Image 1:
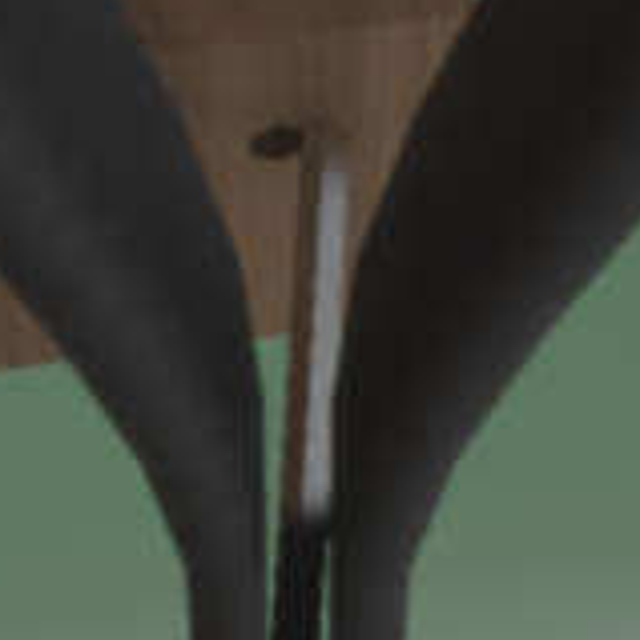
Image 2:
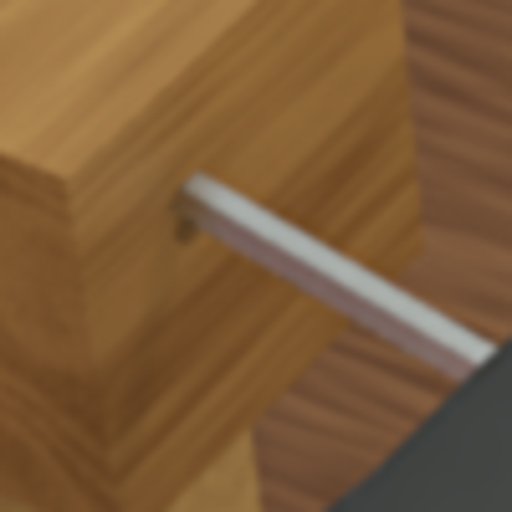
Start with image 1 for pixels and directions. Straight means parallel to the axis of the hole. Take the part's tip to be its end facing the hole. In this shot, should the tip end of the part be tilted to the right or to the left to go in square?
It should be tilted to the left.
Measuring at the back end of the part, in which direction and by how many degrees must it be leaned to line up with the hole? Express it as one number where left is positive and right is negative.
-11°
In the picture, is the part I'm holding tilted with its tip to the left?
No
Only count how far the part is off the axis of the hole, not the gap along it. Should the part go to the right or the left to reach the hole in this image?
The left
